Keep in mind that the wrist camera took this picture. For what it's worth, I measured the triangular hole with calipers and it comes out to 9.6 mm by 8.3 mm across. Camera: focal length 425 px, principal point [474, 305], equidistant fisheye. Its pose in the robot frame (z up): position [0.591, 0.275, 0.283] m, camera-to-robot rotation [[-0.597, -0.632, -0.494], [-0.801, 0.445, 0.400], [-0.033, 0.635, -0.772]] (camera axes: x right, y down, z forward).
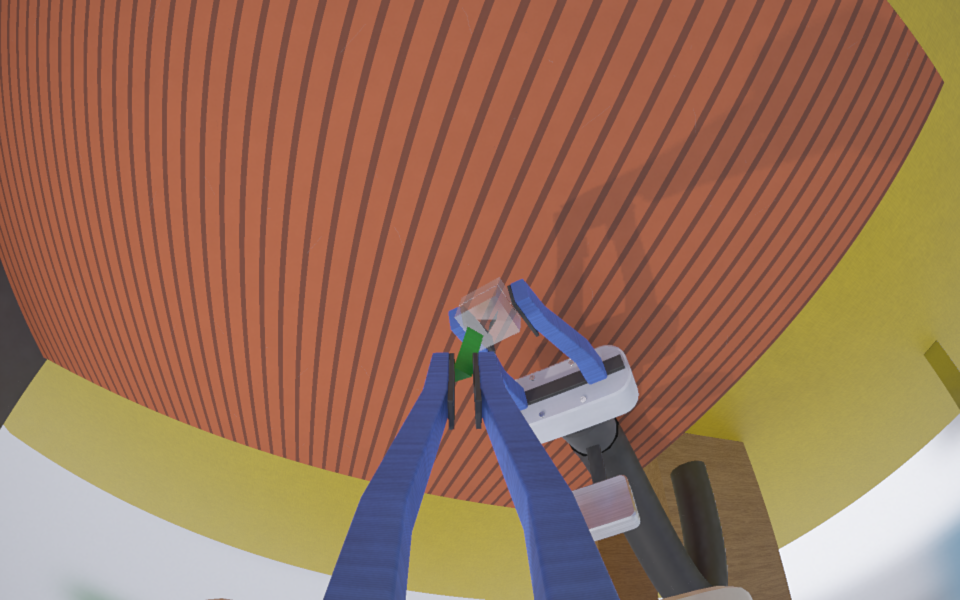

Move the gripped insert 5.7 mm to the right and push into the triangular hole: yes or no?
No. Swing the gripped insert's tail end 7° nearer to the camera, pivoting on its leading end. Roll it 33° anticlockwise, as seen from its tail end. Then make that move, and slide it straight in.
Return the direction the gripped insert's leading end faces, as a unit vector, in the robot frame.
[-0.17, -0.07, -0.98]
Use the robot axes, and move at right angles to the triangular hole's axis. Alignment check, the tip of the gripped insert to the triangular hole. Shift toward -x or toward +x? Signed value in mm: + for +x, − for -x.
-4.4
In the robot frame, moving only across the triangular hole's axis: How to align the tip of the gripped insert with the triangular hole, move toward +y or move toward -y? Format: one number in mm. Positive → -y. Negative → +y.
3.6
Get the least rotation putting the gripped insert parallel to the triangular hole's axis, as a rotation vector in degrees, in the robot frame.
[6, 3, -1]
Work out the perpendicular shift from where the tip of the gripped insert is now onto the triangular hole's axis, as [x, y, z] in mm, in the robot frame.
[-4.4, -3.6, 0.8]
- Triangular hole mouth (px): [487, 324]
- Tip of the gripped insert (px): [473, 334]
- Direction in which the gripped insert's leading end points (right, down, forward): [0.19, -0.55, 0.81]
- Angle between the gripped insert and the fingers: 18°
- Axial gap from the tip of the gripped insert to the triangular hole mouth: 12.9 mm
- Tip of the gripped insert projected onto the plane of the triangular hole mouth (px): [476, 321]
